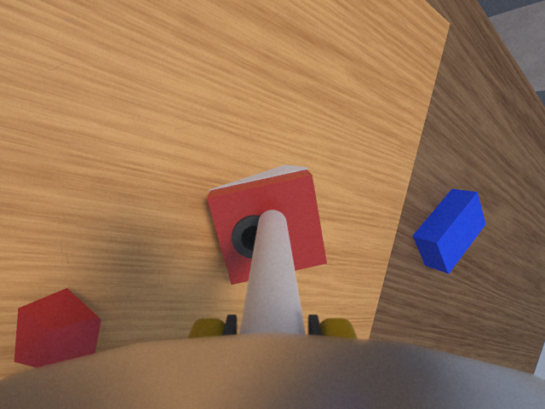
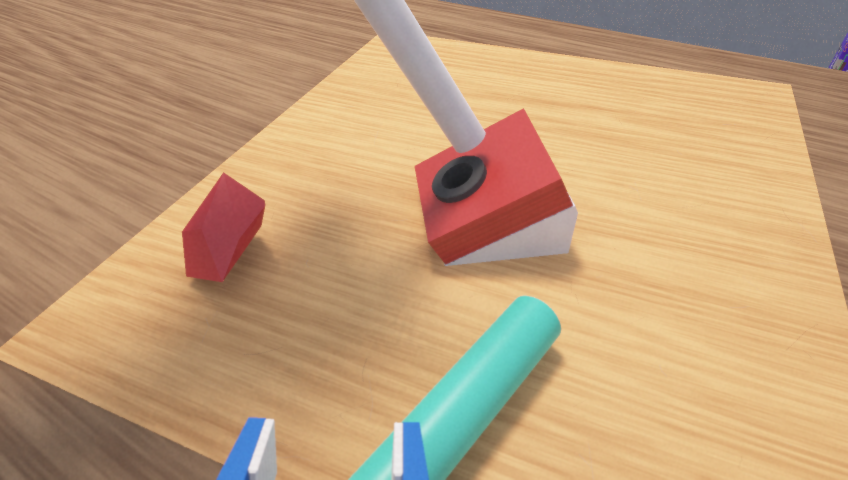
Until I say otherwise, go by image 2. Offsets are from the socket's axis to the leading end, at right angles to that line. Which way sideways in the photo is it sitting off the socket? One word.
right

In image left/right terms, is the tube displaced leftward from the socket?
No

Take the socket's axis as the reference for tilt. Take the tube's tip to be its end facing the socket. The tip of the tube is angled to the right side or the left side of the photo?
It is angled to the right side.

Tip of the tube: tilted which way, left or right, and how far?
2° to the right

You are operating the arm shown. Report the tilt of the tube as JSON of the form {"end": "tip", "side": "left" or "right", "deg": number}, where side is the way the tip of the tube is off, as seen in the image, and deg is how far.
{"end": "tip", "side": "right", "deg": 2}

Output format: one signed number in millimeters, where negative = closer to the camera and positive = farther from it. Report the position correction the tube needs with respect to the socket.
-8.2

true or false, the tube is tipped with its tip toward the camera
true

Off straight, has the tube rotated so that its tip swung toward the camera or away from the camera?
Toward the camera
